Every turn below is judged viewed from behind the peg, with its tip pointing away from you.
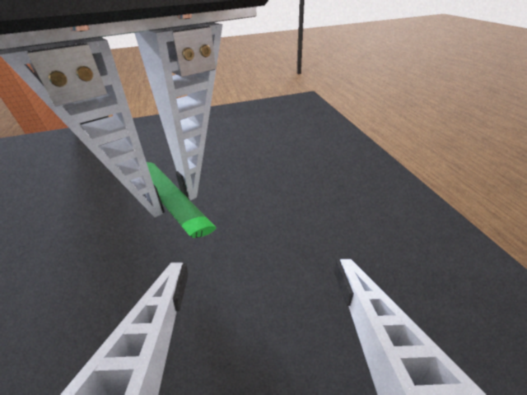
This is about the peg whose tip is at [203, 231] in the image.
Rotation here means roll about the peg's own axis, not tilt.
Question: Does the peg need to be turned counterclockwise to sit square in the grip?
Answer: no
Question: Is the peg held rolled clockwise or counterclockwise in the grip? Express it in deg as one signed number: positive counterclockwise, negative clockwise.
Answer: 16
